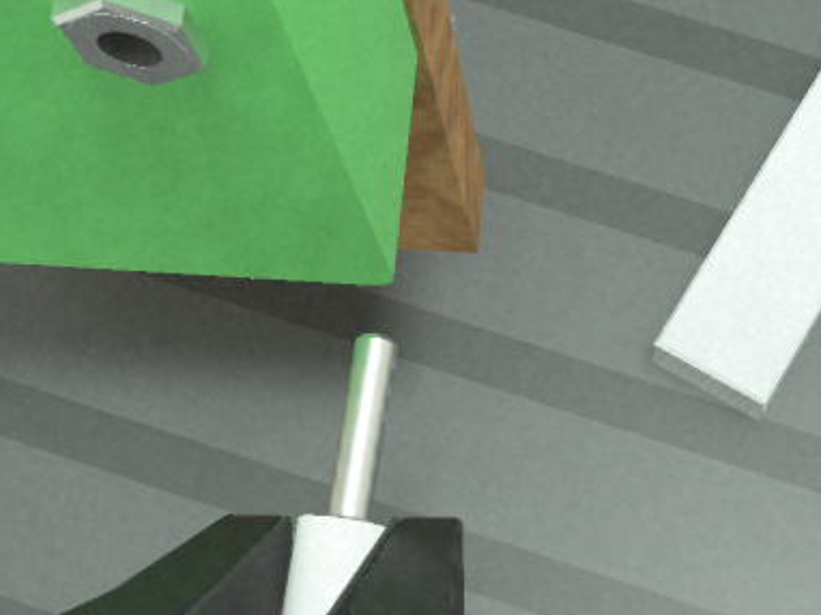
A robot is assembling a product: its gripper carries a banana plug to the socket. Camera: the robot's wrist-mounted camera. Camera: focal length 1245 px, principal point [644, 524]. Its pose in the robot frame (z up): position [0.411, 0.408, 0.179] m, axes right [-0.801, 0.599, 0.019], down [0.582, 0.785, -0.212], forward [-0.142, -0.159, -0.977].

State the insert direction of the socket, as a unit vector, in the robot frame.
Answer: [-0.64, -0.77, 0.00]

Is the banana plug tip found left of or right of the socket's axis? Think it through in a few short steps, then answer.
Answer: Tip at [377, 337], socket at [129, 49]
Gap along the axis ≈ 10.3 mm
Pushed straight in, it lands at [388, 236]
Its miss has a component of 276.8 px right
Scale that way ≈ 12.48 px/mm
Offset = 276.8 / 12.48 = 22.2 mm
Final answer: Right

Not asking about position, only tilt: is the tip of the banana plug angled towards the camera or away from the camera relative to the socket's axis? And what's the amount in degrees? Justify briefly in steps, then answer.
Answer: If it were straight, the banana plug would be seen about 70° from end-on
It's seen about 75° from end-on
Its back end leans 75 - 70 = 5° away from the camera, so its tip points towards the camera
Final answer: Towards, 5°

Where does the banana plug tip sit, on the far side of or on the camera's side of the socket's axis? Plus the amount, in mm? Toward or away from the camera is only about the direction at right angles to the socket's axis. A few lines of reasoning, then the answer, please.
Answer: Tip at [377, 337], socket at [129, 49]
Gap along the axis ≈ 10.3 mm
Pushed straight in, it lands at [388, 236]
Its miss has a component of 128.4 px away from the camera
Scale that way ≈ 5.44 px/mm
Offset = 128.4 / 5.44 = 23.6 mm
Final answer: Far side, 23.6 mm

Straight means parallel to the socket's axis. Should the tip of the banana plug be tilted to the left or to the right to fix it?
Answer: The tip should be tilted to the left.

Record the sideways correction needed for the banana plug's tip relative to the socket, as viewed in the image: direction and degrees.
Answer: Left, 2°

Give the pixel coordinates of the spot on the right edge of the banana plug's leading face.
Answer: [392, 340]

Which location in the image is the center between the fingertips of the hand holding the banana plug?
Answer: [345, 577]

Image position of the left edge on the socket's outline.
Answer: [96, 41]

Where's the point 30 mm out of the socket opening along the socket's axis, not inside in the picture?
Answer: [65, 444]

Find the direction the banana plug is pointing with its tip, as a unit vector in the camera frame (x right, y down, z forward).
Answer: [0.13, -0.98, 0.14]

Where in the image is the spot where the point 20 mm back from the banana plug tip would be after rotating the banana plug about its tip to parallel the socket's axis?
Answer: [355, 545]
